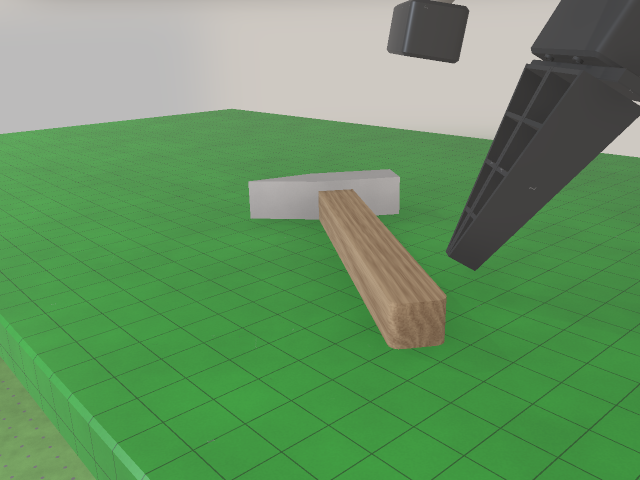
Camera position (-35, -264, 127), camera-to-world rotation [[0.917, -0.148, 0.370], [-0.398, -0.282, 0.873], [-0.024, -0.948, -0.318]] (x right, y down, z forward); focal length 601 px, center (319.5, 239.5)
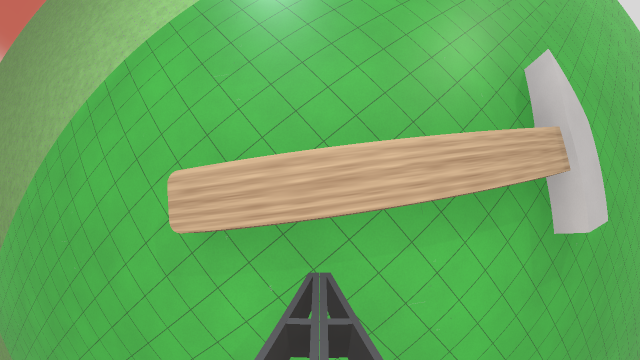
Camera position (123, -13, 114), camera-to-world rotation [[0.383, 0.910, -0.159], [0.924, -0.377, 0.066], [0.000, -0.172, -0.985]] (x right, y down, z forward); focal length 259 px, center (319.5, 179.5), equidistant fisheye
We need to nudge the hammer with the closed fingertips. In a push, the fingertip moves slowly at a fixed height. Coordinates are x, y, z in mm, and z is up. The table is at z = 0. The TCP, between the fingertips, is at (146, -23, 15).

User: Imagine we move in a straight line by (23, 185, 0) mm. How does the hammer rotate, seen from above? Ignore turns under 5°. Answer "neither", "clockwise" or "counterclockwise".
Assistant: counterclockwise

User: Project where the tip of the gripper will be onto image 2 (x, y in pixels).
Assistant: (593, 169)

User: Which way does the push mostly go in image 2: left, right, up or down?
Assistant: right

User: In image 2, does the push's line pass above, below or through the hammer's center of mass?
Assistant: Below it
